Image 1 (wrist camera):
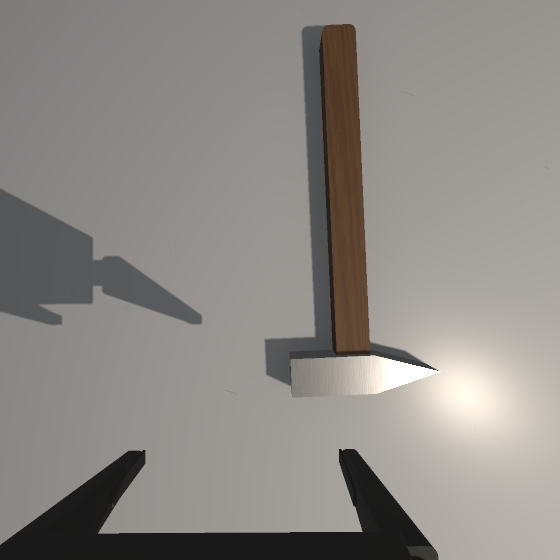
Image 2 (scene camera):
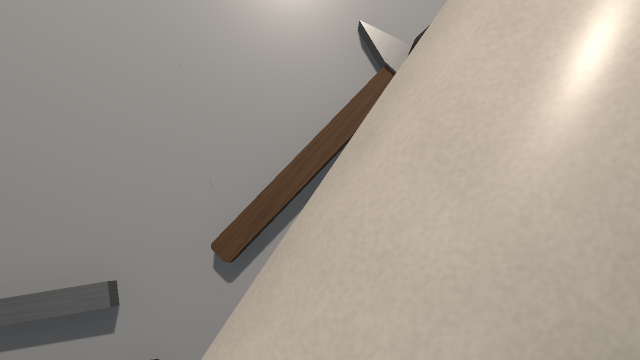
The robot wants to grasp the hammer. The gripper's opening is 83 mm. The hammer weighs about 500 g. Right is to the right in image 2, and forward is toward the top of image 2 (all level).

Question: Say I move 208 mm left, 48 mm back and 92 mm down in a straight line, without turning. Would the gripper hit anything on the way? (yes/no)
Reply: no
